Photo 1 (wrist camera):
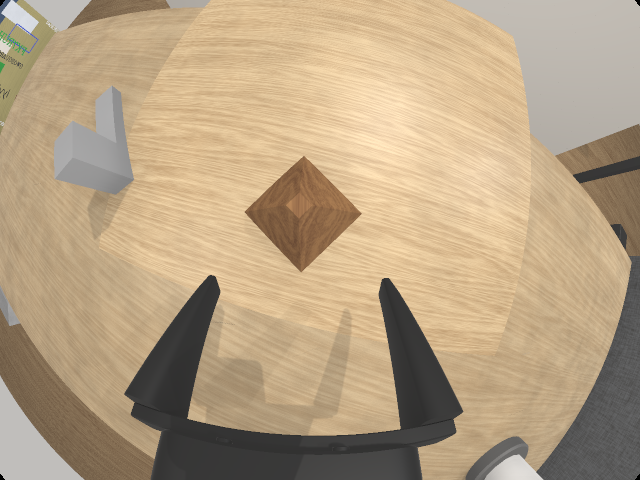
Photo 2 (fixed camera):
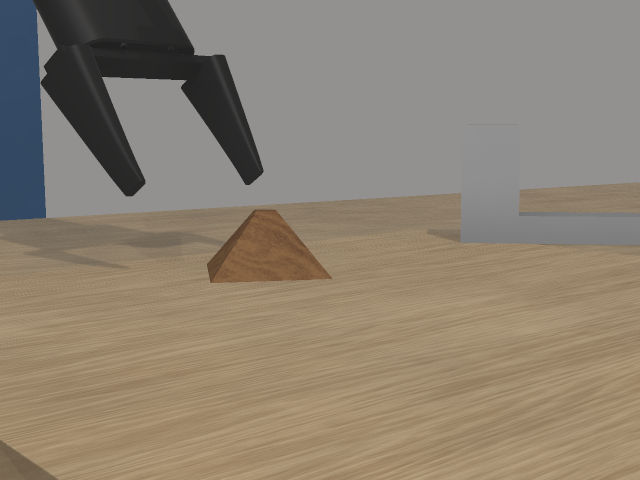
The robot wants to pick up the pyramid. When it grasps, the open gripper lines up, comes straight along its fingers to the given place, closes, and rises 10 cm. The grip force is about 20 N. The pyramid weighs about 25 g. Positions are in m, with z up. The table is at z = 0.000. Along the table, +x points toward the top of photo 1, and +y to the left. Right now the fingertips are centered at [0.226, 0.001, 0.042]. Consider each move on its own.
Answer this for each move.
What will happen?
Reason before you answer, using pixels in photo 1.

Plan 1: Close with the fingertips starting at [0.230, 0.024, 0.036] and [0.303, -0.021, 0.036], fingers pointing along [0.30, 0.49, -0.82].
Open fingertips: [254, 276] and [337, 145]
Their height above the table: 0.036 m
Way in: clear.
Between the pads: nothing. They close 0.001 m short of it.
Answer: The fingers miss it, and close on air.

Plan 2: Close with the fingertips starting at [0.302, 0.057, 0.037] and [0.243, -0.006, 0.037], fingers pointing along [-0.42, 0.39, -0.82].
Open fingertips: [205, 152] and [310, 252]
Their height above the table: 0.037 m
Way in: clear.
Between the pads: nothing. They close 0.004 m to the side of it.
Answer: The fingers miss it, and close on air.
